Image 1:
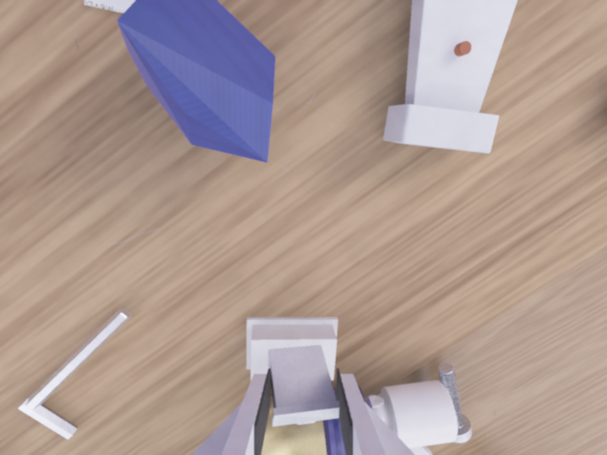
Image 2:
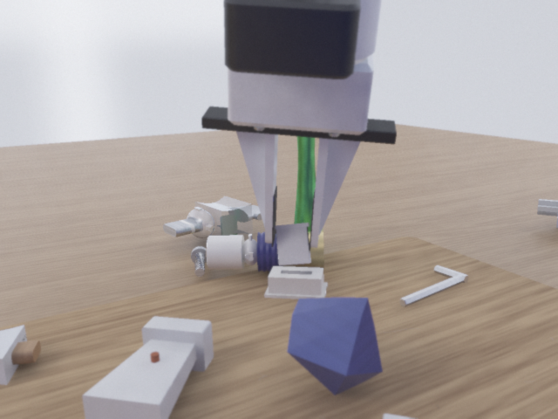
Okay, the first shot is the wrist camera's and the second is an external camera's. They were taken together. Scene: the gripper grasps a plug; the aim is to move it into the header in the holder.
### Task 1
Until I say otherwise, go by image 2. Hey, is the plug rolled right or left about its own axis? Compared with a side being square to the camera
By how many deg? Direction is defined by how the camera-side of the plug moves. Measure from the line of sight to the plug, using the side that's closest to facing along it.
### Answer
9° left
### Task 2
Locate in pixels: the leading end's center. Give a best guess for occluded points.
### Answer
(294, 264)
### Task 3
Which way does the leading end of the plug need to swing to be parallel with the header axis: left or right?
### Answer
left
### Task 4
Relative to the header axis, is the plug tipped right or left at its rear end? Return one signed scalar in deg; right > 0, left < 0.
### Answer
-4
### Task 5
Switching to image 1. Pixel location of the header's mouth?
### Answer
(293, 360)
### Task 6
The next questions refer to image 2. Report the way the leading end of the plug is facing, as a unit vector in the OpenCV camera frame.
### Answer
[0.09, 1.00, -0.04]
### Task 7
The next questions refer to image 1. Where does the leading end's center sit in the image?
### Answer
(294, 351)
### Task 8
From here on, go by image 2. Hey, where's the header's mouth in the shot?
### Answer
(296, 272)
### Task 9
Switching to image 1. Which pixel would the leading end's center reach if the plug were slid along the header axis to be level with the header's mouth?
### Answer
(292, 335)
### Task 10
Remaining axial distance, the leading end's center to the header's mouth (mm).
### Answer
8.6 mm
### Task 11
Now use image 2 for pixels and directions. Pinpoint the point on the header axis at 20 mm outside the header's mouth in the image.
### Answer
(295, 238)
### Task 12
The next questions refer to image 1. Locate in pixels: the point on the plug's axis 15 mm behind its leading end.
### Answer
(303, 394)
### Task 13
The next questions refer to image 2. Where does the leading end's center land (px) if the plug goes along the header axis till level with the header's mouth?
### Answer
(295, 279)
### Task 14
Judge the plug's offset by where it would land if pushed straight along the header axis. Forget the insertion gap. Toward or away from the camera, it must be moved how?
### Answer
Away from the camera
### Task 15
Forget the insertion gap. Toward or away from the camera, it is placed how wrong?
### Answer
Too much toward the camera
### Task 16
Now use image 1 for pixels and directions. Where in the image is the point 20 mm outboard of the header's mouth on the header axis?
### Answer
(298, 403)
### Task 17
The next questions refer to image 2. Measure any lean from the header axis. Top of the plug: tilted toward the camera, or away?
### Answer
Away
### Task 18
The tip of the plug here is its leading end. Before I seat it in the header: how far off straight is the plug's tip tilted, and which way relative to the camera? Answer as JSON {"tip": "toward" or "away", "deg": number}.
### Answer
{"tip": "toward", "deg": 17}
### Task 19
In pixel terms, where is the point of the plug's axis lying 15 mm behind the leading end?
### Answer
(292, 236)
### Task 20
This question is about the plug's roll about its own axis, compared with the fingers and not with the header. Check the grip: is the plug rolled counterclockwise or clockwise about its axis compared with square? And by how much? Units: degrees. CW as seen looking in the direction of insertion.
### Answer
6° clockwise
